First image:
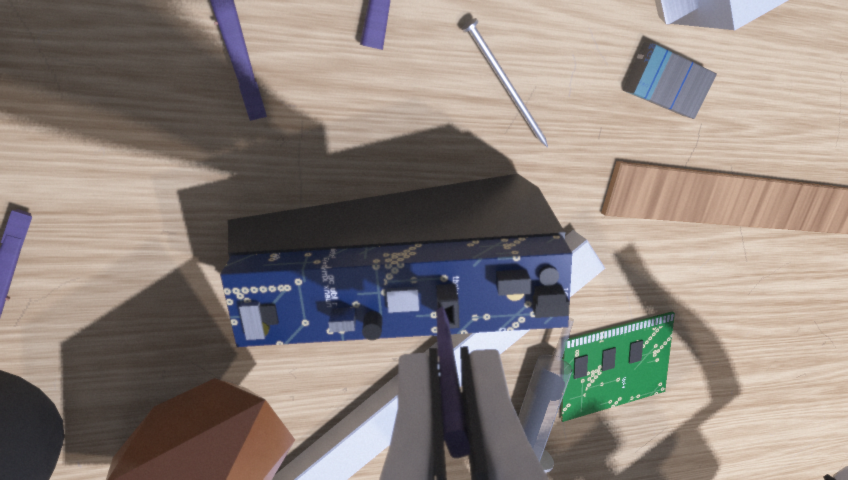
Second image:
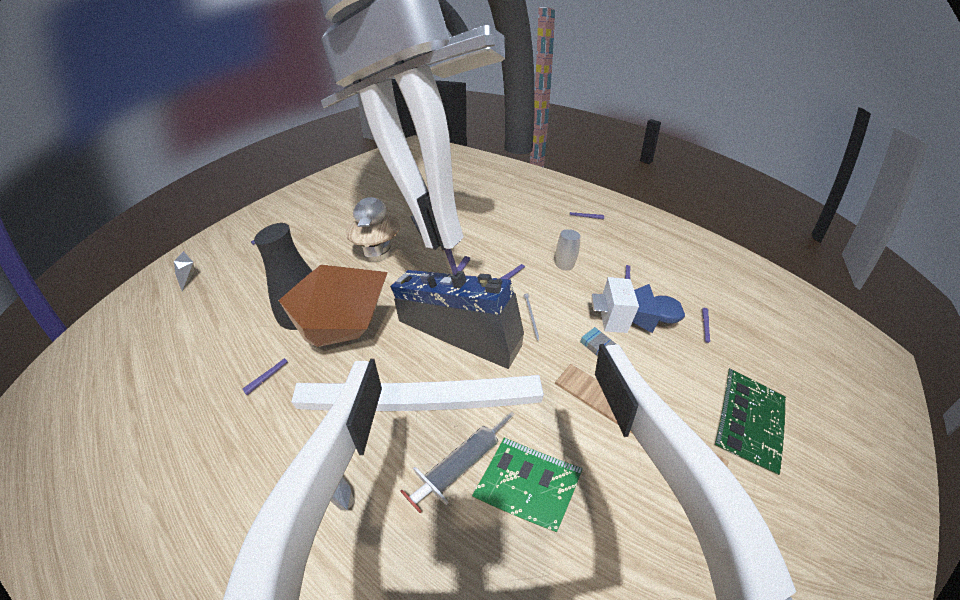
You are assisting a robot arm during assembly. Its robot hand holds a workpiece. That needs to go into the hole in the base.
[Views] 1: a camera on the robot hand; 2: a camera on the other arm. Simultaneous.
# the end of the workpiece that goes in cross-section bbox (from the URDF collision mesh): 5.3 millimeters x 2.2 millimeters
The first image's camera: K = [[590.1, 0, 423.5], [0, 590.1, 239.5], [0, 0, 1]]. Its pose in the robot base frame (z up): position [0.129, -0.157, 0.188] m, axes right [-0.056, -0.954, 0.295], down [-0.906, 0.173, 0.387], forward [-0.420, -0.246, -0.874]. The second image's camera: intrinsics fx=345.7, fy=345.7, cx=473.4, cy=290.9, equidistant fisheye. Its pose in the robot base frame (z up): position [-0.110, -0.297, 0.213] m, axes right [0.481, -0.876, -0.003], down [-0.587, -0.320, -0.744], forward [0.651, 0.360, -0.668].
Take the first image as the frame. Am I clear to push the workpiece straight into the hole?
Not yet. Roll the workpiece 15 deg clockwise, as seen from its back end. Move the workpiece 2 mm right and 1 mm farther from the camera. Then guide it straight in.
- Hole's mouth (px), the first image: (448, 315)
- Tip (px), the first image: (441, 314)
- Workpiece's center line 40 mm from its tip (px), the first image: (454, 423)
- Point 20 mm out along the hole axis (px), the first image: (454, 361)
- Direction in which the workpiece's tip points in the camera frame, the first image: [-0.04, -0.43, 0.90]
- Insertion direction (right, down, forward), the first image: [-0.02, -0.42, 0.91]
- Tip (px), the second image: (455, 272)
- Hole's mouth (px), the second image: (457, 274)
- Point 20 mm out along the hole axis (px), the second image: (449, 249)
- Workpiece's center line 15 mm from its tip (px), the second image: (449, 254)
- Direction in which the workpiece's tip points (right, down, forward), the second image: [0.23, 0.80, 0.56]
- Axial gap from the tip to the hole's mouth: 1 mm
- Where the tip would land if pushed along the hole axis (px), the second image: (455, 273)
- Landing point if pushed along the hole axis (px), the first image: (441, 313)
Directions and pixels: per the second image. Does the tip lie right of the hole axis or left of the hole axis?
Left
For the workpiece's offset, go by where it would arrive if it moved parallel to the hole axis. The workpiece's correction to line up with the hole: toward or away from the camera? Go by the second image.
Toward
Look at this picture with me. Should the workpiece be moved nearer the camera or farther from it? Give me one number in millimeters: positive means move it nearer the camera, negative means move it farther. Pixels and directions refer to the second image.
+2 mm
